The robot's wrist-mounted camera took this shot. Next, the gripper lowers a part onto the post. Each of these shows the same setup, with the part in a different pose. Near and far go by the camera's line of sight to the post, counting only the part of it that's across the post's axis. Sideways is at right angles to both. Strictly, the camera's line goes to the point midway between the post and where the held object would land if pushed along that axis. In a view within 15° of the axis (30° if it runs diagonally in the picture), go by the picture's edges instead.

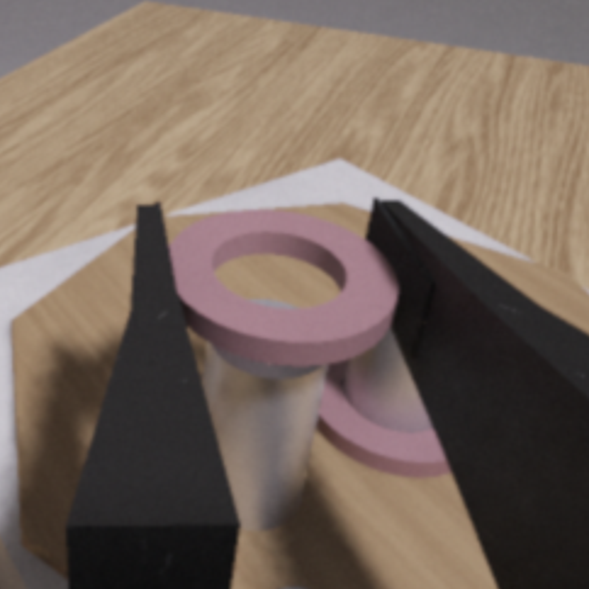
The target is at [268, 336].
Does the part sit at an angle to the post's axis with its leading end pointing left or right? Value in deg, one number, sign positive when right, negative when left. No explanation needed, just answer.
0
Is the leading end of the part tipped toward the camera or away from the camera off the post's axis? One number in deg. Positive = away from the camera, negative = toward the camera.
0
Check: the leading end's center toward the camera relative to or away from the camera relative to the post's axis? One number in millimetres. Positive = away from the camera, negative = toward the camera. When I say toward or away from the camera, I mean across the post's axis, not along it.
0.0
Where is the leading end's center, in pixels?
[274, 290]
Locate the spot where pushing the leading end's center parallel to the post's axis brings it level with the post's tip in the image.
[268, 336]
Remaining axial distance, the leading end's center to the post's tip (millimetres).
10.6 mm

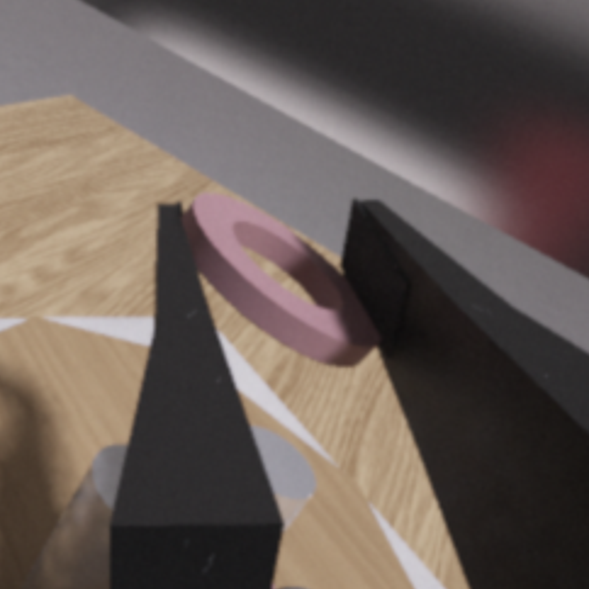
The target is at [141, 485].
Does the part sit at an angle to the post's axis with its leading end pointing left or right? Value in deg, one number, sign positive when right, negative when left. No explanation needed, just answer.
-8
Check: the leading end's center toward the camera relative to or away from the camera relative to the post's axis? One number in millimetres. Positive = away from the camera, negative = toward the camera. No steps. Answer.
-1.6
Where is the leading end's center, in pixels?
[269, 285]
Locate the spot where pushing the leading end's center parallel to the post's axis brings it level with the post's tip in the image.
[141, 492]
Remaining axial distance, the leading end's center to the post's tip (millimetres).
54.6 mm

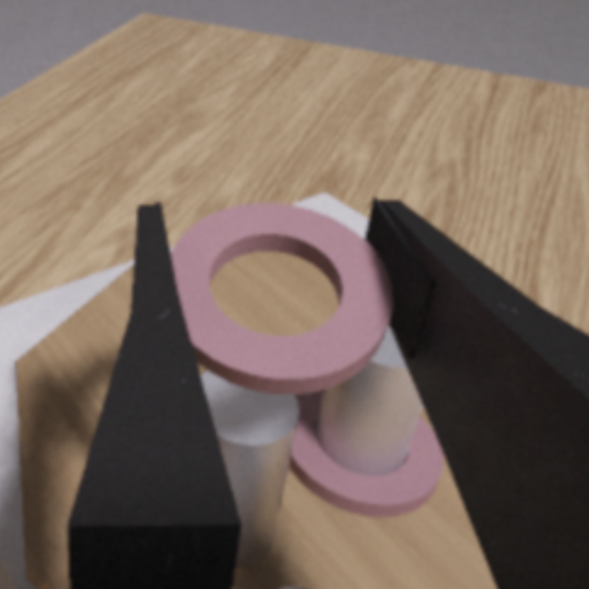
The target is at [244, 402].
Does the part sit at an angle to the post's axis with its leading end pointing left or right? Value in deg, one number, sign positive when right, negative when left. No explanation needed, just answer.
1
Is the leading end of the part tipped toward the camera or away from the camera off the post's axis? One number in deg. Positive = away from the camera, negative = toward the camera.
14
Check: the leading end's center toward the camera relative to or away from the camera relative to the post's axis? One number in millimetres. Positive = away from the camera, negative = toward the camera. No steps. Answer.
-4.5
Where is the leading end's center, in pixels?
[272, 299]
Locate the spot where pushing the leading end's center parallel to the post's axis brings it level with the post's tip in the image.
[254, 420]
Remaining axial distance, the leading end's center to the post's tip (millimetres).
32.1 mm

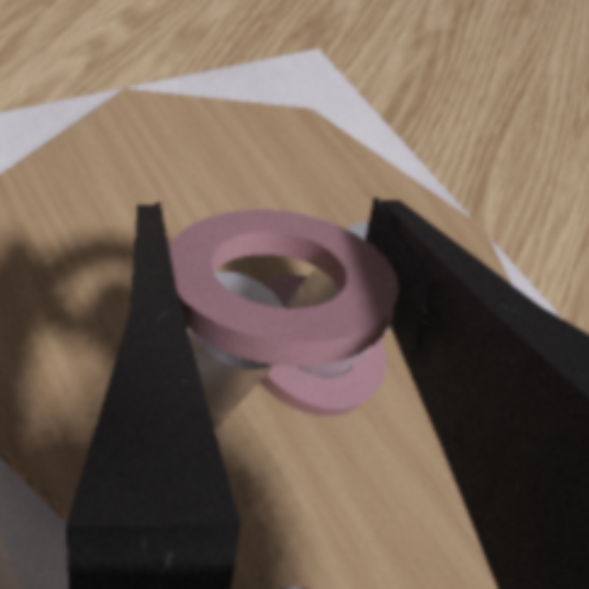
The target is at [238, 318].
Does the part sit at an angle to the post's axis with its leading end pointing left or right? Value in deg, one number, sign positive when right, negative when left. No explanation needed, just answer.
23
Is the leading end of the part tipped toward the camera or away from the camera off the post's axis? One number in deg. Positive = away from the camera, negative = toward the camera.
-9
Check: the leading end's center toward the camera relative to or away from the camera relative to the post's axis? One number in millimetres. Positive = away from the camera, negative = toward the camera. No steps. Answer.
-4.5
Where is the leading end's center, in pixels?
[274, 290]
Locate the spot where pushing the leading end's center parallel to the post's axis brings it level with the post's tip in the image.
[236, 339]
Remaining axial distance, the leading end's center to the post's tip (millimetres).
18.6 mm

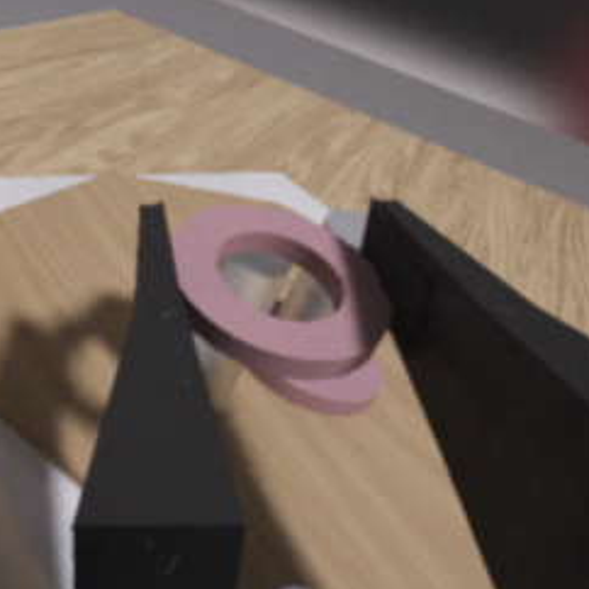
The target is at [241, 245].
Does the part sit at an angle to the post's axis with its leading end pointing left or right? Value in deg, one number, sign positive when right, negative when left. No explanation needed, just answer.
2
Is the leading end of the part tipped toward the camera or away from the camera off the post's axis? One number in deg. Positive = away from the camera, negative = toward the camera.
10
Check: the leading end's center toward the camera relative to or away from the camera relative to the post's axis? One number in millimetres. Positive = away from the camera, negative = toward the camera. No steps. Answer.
-22.2
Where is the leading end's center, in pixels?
[270, 294]
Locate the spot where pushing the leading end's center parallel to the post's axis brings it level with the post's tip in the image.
[261, 313]
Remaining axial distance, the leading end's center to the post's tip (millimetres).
4.2 mm

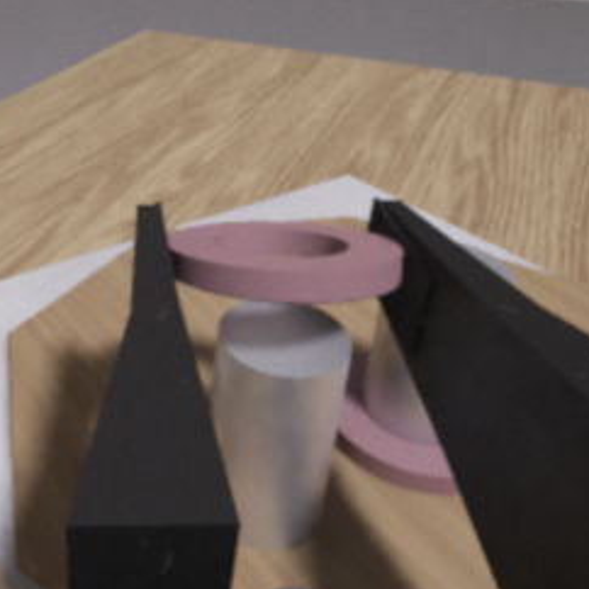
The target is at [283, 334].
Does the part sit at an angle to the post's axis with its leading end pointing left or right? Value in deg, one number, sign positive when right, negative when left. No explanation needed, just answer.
5
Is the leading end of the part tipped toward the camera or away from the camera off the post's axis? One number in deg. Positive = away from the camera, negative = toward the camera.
-17
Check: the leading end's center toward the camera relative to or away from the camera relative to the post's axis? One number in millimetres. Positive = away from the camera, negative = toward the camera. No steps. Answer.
6.4
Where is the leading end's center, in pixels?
[278, 270]
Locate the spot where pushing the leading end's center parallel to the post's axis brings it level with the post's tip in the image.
[273, 311]
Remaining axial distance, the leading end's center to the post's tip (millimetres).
8.7 mm

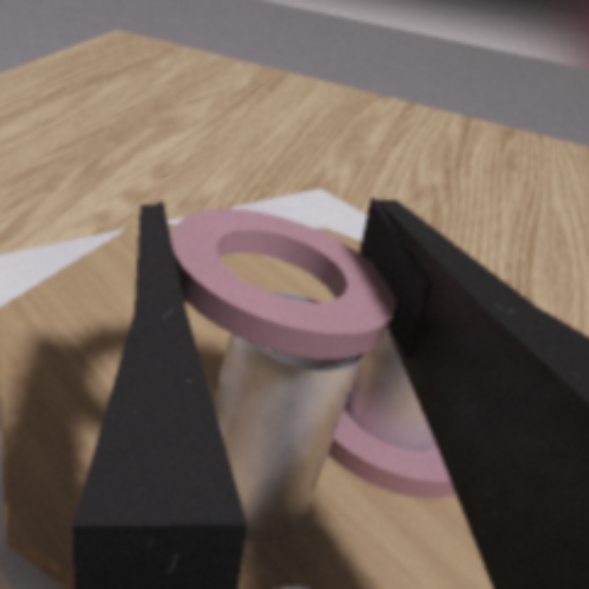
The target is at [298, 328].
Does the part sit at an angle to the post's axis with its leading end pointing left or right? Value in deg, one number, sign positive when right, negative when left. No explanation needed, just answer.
-4
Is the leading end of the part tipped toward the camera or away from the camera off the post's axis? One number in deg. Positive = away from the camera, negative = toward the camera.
-2
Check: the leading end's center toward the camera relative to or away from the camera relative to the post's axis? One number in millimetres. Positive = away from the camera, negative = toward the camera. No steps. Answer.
2.6
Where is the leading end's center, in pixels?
[272, 287]
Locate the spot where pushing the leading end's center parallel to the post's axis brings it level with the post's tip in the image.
[266, 310]
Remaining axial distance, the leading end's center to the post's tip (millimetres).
5.0 mm

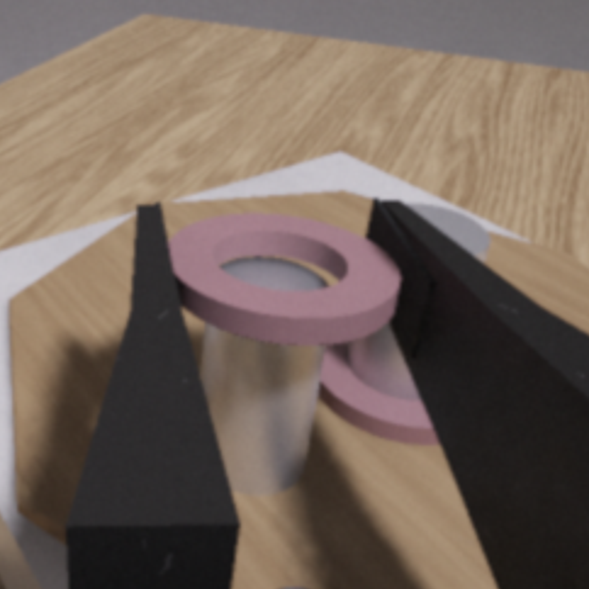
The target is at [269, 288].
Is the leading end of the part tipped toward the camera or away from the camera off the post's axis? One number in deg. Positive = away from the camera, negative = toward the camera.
-6
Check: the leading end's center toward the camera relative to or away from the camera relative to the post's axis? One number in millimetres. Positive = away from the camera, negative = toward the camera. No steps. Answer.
-2.8
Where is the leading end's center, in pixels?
[276, 284]
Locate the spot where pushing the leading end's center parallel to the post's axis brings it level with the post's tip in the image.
[274, 298]
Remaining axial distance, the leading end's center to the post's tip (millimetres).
3.0 mm
